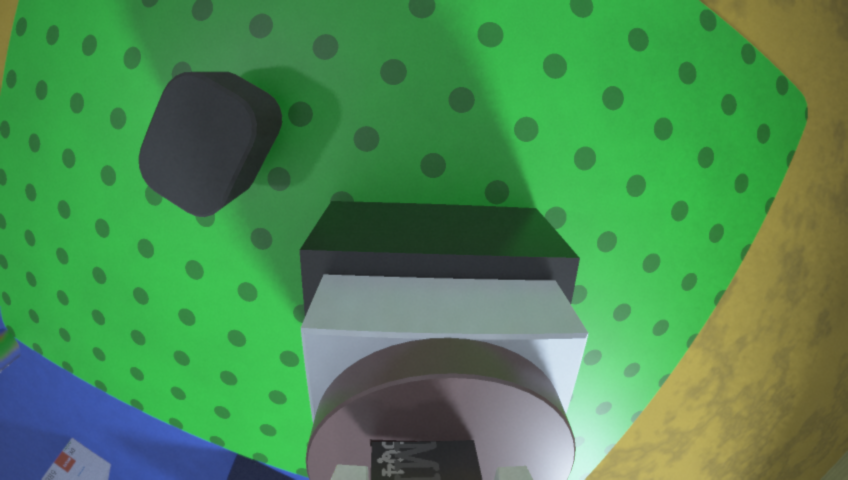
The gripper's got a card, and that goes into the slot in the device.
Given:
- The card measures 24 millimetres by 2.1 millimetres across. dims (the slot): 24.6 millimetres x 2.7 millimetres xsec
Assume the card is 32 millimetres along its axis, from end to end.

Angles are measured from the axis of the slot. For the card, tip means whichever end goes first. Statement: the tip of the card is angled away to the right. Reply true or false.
false

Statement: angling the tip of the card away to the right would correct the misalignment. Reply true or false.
true

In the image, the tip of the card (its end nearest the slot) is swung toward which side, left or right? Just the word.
left

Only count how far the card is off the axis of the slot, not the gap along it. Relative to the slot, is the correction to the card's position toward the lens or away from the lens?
Away from the lens

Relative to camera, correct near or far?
Far

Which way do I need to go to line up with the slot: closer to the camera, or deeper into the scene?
Deeper into the scene.
